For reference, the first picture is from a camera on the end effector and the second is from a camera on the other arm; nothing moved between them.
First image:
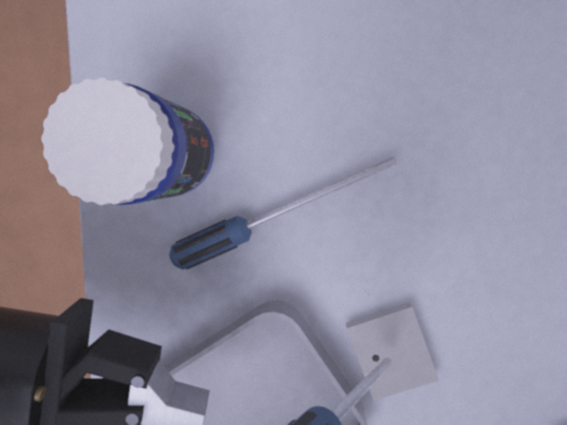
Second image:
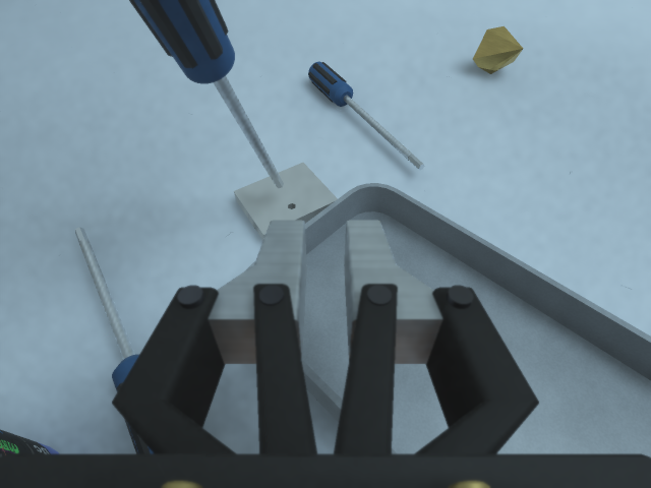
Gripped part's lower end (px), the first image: (388, 361)
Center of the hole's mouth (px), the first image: (375, 358)
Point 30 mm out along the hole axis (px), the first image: (384, 387)
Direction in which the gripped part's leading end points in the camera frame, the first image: [0.47, 0.06, 0.88]
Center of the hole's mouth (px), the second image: (291, 206)
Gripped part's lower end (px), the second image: (279, 184)
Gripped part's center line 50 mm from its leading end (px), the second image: (248, 130)
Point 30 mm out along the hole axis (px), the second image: (284, 159)
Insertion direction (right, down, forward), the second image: [0.03, 0.63, 0.78]
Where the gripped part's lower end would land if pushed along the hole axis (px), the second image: (282, 201)
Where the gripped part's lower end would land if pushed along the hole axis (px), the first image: (384, 350)

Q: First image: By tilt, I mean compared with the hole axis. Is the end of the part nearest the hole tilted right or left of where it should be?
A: right

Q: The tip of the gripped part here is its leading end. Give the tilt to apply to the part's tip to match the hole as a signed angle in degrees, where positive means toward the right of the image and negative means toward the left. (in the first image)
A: -19°

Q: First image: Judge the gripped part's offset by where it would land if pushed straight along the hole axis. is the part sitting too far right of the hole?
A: yes

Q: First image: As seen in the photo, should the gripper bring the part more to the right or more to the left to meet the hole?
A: It should bring it more to the left.

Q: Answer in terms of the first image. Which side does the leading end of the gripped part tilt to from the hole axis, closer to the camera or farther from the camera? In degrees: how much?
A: Farther, 17°

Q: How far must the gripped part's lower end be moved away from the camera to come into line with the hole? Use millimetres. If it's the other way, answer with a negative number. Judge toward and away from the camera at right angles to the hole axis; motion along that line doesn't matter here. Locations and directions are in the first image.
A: 2.5

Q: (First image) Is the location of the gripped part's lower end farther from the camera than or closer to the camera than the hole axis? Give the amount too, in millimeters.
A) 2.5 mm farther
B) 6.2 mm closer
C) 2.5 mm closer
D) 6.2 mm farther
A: C

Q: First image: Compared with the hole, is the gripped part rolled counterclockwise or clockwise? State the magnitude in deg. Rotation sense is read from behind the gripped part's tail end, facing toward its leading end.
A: Hard to tell from this view: somewhere between 34° clockwise and 4° clockwise. I'd look again from closer, or from another side.
